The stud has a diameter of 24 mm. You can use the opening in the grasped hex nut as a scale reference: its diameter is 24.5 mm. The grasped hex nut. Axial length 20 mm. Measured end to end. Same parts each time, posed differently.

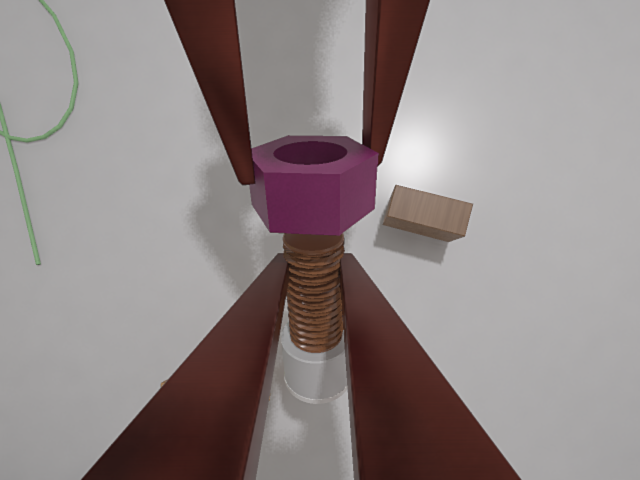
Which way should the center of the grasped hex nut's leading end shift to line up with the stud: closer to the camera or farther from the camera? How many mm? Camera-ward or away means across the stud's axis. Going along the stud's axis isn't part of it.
0.0 mm

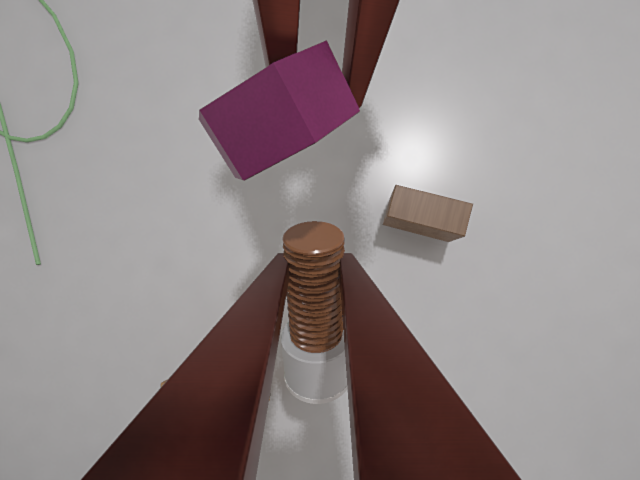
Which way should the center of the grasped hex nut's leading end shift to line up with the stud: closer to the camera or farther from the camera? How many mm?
9.2 mm farther

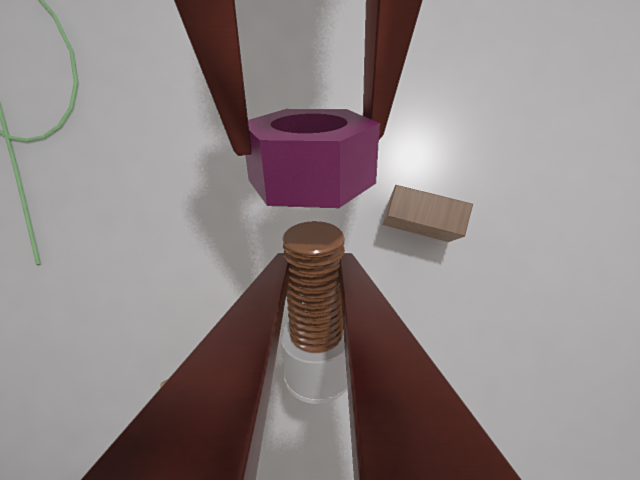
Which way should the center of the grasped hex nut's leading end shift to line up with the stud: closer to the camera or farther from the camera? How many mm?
0.2 mm closer

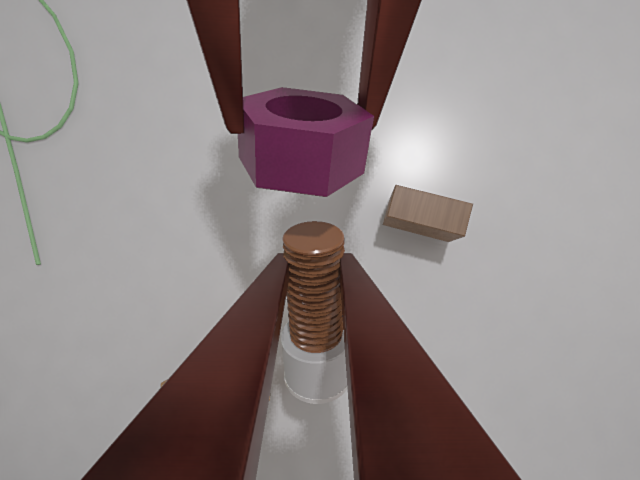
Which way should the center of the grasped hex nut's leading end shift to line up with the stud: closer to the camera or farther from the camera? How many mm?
5.1 mm closer

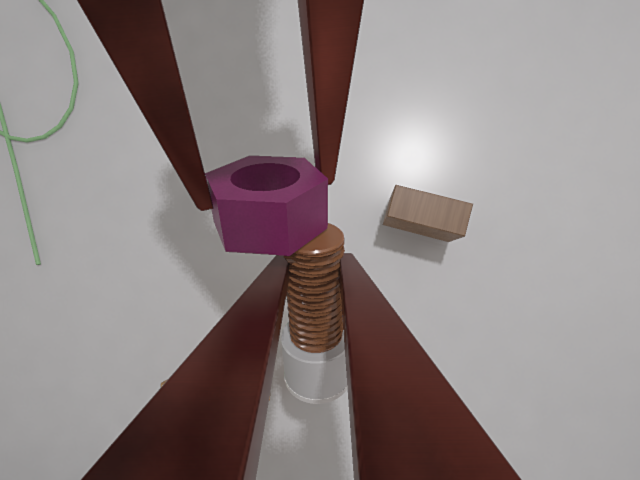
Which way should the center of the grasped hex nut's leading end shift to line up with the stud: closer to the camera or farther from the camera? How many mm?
6.8 mm closer

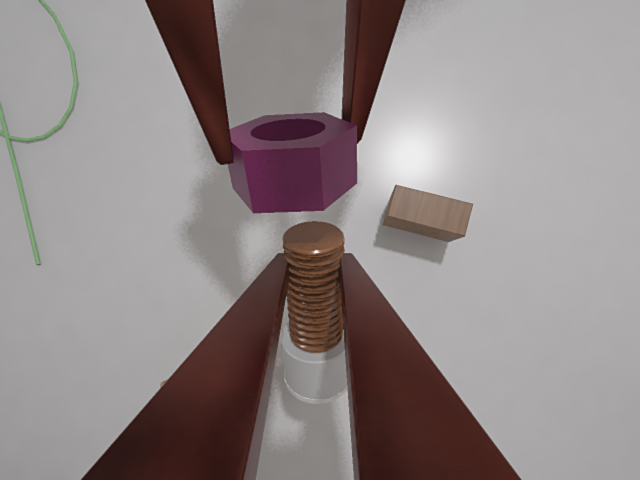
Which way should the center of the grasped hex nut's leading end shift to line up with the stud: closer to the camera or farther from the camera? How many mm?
2.8 mm closer

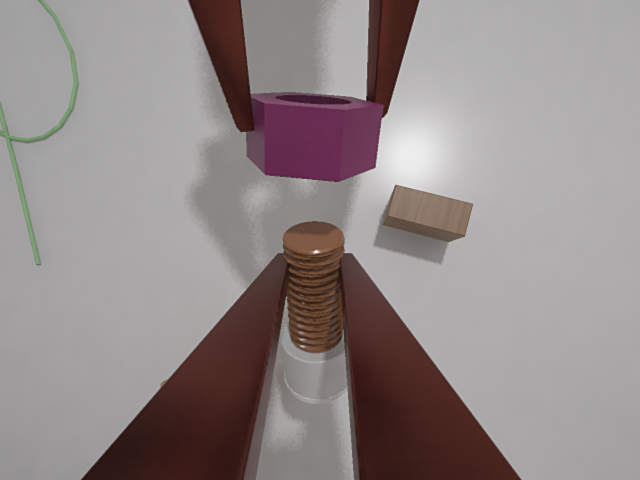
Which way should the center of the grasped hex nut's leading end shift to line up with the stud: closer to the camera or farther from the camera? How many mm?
2.4 mm closer
